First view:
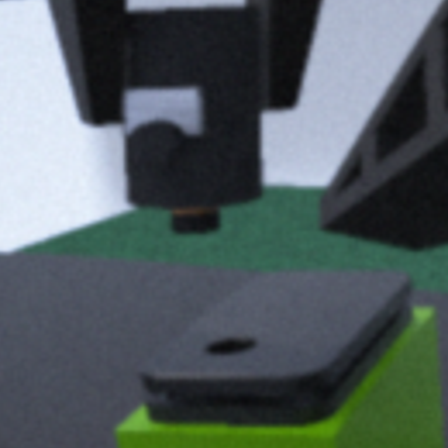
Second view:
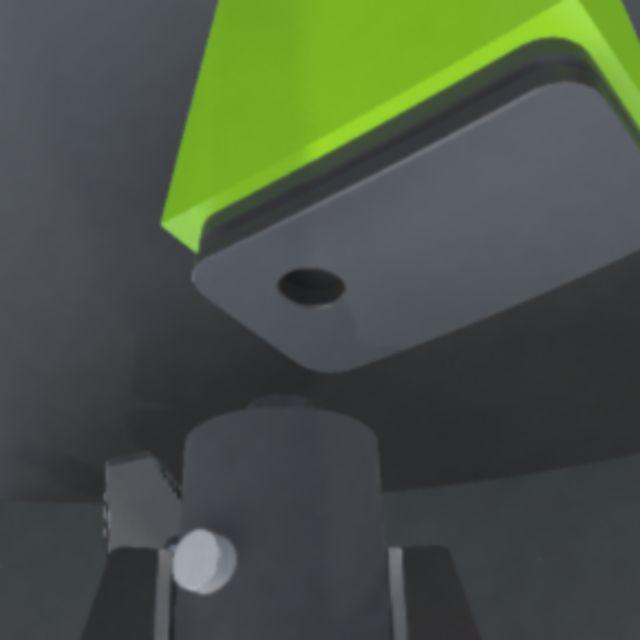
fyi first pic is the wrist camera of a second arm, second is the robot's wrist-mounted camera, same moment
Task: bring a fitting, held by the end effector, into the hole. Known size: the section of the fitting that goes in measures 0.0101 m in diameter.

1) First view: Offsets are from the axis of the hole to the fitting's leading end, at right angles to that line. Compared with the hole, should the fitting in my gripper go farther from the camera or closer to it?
It should go closer to the camera.

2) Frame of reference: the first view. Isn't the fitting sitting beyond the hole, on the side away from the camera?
Yes

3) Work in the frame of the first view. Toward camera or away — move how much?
1 mm toward the camera.

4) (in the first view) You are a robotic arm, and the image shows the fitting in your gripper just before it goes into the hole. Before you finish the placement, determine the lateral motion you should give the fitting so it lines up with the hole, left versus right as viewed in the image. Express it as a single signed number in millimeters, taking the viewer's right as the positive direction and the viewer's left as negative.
+4 mm

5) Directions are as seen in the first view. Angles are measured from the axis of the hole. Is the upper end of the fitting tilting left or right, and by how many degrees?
Right, 6 degrees

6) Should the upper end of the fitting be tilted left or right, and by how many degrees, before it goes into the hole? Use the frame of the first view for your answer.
Left, 6 degrees

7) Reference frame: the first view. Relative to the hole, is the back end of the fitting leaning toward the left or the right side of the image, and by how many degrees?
Toward the right side, 6 degrees
